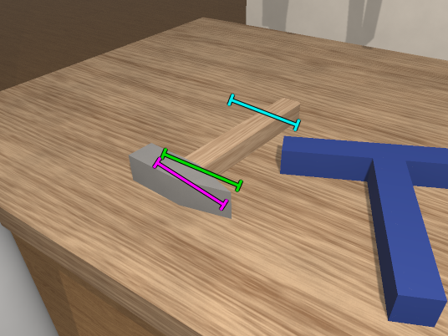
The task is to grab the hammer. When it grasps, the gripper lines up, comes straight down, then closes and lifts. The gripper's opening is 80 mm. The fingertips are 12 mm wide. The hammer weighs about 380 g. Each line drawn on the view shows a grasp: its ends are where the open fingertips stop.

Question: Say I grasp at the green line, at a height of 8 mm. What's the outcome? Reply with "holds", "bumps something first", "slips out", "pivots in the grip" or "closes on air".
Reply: holds
